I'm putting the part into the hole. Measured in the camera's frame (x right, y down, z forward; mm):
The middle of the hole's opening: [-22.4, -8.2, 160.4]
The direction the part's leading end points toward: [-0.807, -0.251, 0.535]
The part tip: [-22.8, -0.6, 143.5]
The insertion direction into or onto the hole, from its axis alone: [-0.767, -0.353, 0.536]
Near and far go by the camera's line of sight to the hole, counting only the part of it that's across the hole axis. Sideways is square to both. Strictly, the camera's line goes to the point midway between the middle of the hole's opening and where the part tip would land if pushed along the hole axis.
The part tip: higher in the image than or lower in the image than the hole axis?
lower
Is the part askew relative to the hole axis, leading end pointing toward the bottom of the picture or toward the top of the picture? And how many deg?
down, 6 degrees
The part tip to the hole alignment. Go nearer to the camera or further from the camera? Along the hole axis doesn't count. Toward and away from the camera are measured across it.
further
